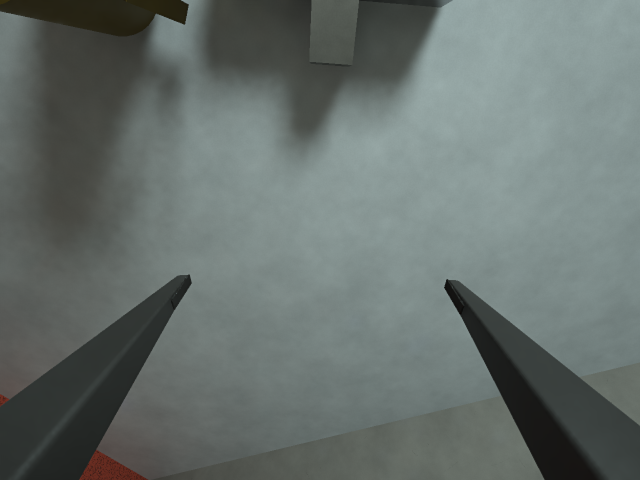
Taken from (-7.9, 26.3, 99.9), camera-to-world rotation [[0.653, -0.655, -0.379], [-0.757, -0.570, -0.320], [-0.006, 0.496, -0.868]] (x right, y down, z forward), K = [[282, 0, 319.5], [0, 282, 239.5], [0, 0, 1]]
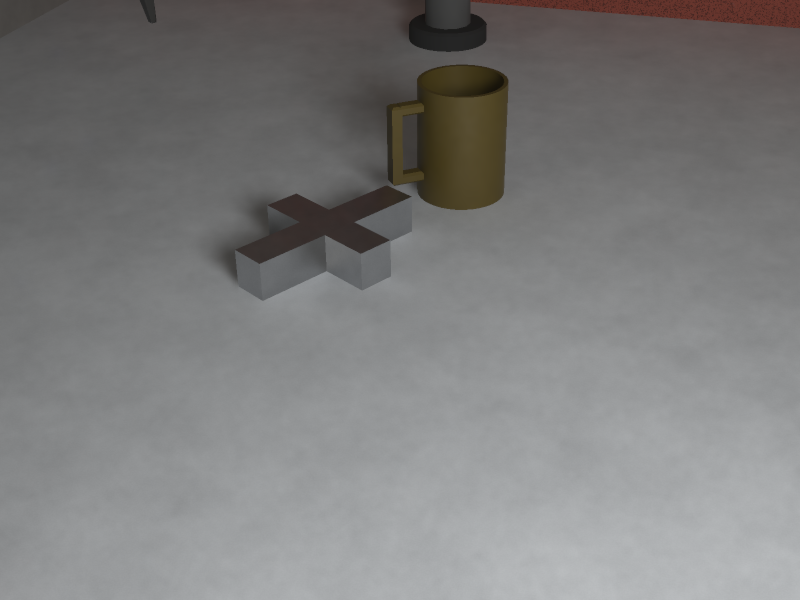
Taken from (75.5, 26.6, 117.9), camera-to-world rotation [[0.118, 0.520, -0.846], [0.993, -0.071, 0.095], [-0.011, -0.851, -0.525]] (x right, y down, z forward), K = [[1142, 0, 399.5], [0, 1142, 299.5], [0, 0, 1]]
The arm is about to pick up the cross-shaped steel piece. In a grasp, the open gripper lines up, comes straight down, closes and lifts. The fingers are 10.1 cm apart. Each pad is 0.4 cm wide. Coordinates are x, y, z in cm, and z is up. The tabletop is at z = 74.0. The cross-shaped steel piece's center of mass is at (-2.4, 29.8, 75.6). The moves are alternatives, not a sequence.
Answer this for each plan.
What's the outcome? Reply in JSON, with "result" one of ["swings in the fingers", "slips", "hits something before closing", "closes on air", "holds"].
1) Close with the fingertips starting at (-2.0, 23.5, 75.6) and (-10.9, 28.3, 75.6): {"result": "slips"}
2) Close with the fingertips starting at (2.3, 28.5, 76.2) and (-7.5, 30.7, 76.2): {"result": "holds"}
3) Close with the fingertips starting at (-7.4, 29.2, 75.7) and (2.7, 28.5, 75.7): {"result": "holds"}
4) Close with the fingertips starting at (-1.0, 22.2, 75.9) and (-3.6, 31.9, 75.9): {"result": "hits something before closing"}
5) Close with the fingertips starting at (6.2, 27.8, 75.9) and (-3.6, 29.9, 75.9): {"result": "hits something before closing"}
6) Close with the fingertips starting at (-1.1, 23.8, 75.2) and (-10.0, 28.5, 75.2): {"result": "slips"}
